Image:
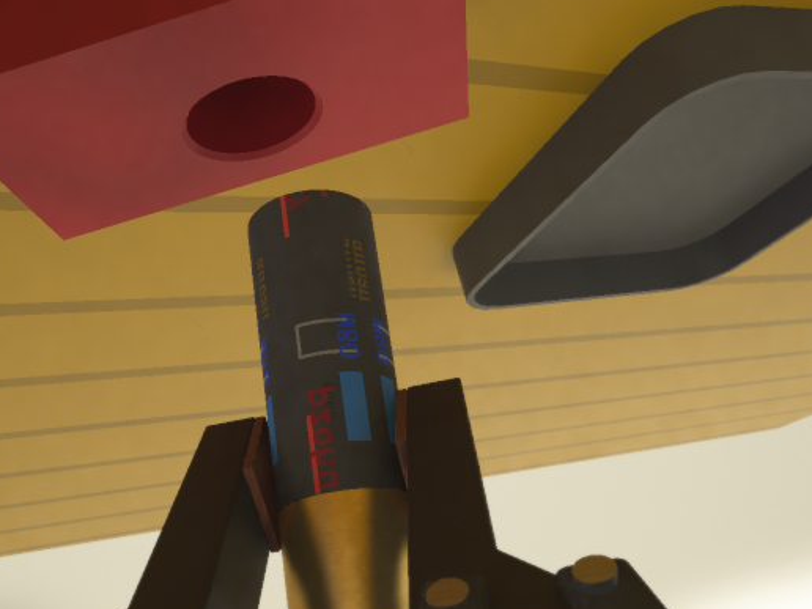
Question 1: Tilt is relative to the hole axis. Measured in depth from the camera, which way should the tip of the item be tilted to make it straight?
Toward the camera
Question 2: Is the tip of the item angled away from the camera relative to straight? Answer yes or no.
yes
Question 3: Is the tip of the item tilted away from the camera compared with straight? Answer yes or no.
yes
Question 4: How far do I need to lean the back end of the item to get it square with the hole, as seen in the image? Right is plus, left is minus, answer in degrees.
7°
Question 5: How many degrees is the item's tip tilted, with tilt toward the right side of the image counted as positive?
7°
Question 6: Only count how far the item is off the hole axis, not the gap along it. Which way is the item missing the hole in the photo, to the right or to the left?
It's missing it to the right.
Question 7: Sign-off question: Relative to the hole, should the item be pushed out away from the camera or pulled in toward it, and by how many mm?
Out away from the camera, 4.6 mm
